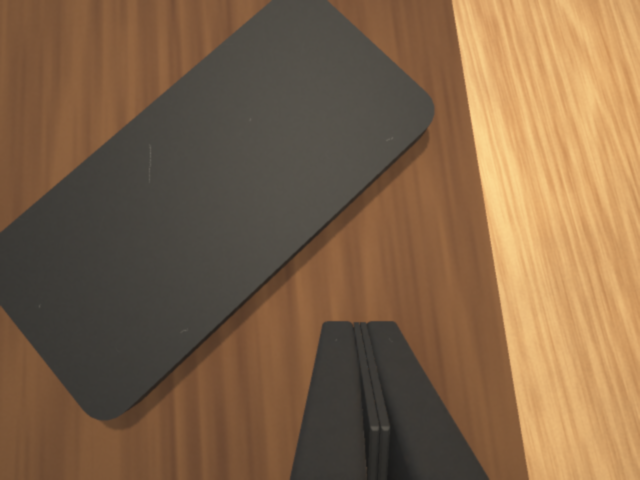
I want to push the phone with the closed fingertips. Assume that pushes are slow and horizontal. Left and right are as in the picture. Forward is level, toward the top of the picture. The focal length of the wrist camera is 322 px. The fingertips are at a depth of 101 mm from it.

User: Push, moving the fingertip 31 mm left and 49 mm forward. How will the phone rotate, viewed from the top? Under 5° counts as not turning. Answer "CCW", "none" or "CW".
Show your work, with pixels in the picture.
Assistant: The push goes from [358, 351] to [264, 200].
In the picture, it goes mostly up.
The center of mass is at [214, 188].
The push's line passes right of the center of mass.
Pushing up, right of the center of mass, turns it counterclockwise.
Answer: CCW

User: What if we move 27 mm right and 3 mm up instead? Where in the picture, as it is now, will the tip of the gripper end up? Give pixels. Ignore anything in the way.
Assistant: [449, 354]
